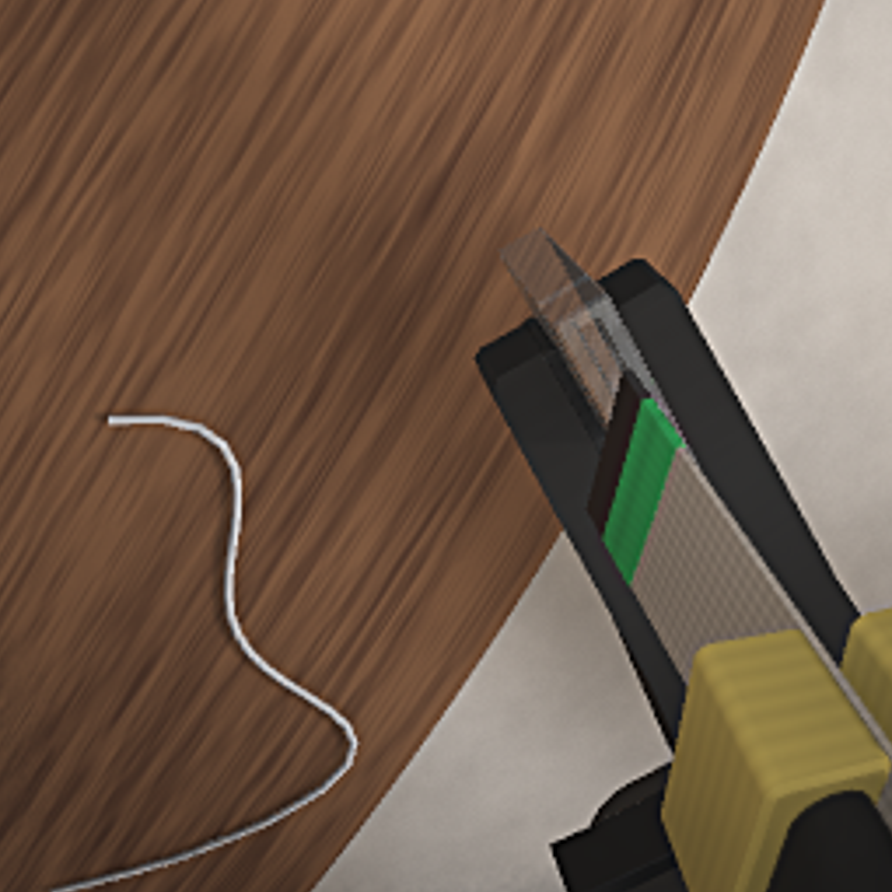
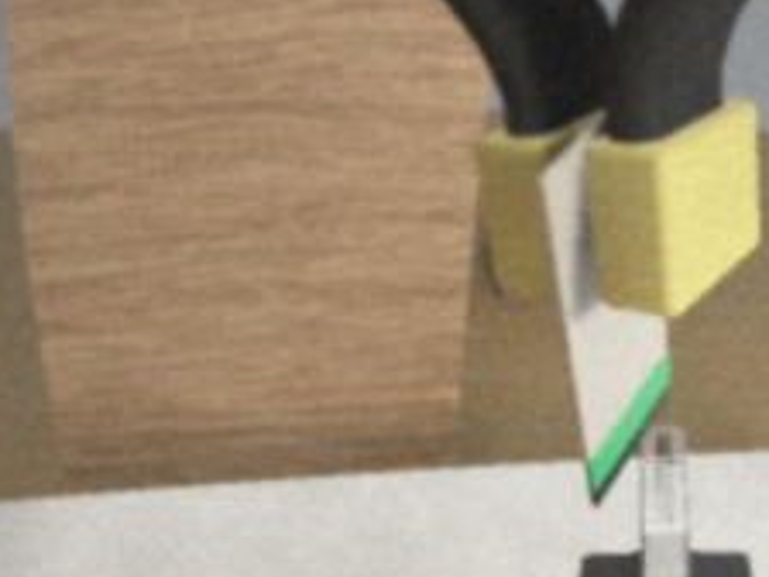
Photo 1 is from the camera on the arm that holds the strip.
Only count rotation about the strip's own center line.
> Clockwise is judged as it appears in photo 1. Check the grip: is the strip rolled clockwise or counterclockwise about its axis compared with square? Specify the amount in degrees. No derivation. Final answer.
clockwise, 2°

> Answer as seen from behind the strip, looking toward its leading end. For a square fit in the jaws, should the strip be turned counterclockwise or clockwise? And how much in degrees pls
counterclockwise, 2°
